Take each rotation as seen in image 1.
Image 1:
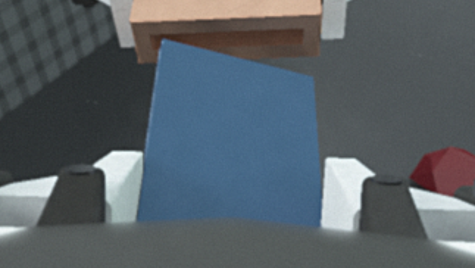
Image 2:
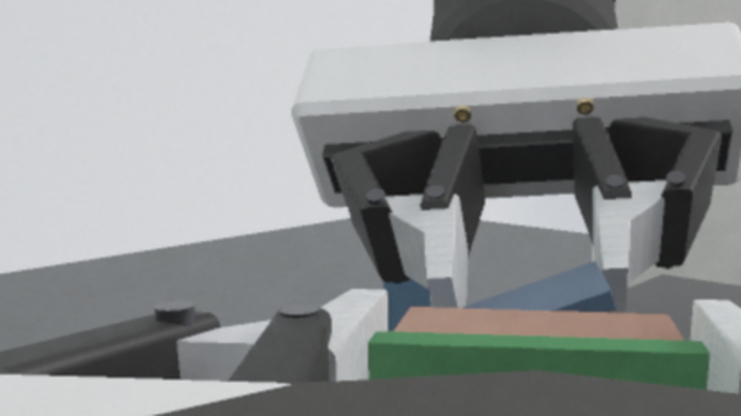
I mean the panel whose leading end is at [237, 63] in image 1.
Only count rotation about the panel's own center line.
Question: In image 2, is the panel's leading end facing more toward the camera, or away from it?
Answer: toward
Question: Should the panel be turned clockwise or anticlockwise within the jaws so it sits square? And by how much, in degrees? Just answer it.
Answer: anticlockwise, 16.2°
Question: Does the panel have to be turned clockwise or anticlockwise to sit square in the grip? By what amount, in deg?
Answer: anticlockwise, 16.2°
